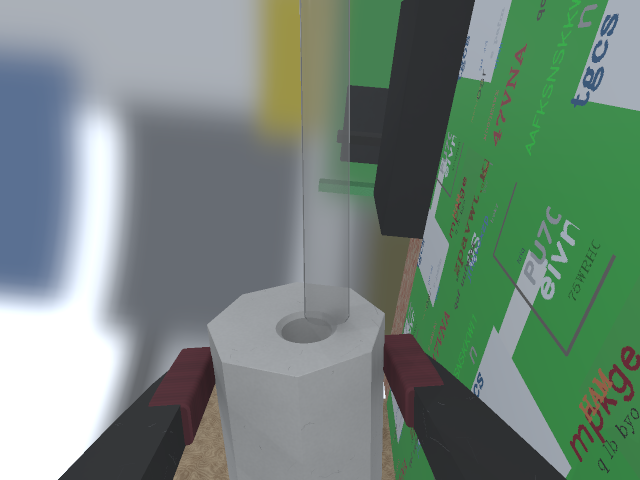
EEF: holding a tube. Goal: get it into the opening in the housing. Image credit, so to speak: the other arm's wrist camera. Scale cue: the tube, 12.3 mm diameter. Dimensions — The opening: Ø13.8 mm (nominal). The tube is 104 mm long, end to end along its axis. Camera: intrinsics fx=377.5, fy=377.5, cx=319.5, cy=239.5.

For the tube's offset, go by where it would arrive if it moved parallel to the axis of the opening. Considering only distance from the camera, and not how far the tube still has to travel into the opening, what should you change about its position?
Move it closer to the camera
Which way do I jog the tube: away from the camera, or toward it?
toward
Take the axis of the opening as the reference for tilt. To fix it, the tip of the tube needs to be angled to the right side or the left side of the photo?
It needs to be angled to the right side.
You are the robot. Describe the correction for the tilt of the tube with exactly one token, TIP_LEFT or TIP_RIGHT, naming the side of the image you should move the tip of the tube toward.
TIP_RIGHT
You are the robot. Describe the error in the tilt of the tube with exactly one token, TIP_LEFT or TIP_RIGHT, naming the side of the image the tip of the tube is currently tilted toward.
TIP_LEFT
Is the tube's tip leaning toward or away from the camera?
It's leaning toward the camera.
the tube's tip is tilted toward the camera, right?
yes
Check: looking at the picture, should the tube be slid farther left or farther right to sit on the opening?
Farther left
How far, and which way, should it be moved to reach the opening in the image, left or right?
6 mm left
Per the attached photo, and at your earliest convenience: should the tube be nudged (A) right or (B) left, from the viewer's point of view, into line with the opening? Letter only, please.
B
